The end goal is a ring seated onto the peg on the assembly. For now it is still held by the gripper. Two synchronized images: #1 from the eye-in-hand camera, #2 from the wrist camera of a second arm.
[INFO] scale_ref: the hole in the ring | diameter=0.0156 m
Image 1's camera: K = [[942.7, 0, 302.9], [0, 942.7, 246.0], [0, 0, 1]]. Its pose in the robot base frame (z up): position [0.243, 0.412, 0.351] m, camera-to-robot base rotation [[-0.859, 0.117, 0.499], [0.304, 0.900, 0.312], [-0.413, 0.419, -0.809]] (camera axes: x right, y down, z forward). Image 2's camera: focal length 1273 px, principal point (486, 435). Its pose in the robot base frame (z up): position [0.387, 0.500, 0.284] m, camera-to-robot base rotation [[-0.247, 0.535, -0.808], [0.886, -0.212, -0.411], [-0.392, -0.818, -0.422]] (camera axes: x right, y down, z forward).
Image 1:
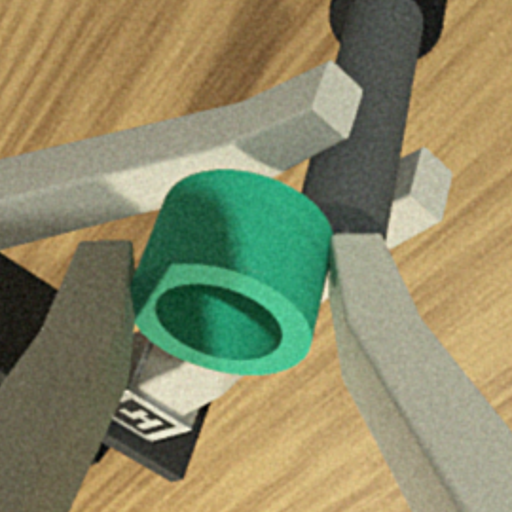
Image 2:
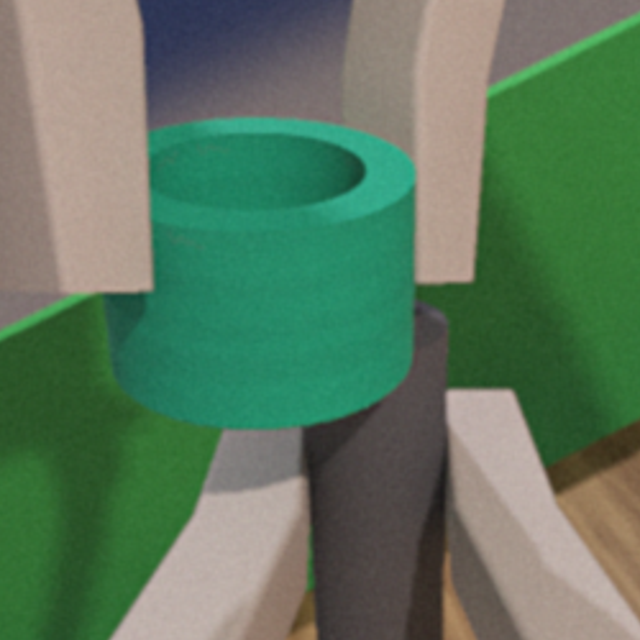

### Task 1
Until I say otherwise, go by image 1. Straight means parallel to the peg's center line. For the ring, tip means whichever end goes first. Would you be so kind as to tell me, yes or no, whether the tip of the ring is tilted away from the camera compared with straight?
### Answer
No
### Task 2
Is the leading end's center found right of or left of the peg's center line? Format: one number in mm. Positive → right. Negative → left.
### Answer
-11
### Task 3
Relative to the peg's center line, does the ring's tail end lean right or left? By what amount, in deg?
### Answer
0 deg
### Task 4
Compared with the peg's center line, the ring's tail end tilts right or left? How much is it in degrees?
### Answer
0 deg
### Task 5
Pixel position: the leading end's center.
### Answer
(247, 229)
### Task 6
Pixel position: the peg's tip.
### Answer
(338, 236)
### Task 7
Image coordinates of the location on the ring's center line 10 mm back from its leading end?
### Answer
(228, 291)
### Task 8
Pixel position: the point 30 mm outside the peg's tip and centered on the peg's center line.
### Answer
(293, 441)
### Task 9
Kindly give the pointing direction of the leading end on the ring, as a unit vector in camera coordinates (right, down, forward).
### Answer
[0.20, -0.77, 0.61]
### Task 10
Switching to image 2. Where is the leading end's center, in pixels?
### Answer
(264, 355)
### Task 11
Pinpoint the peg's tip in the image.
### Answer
(374, 323)
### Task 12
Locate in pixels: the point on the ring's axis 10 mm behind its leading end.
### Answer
(258, 233)
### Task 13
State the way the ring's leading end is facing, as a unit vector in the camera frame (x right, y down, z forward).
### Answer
[-0.05, 0.85, 0.52]
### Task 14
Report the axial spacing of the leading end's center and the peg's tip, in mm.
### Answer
1 mm
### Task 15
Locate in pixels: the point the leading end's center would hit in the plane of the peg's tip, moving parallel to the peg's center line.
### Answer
(265, 367)
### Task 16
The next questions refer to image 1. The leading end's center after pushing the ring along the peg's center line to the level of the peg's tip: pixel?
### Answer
(249, 223)
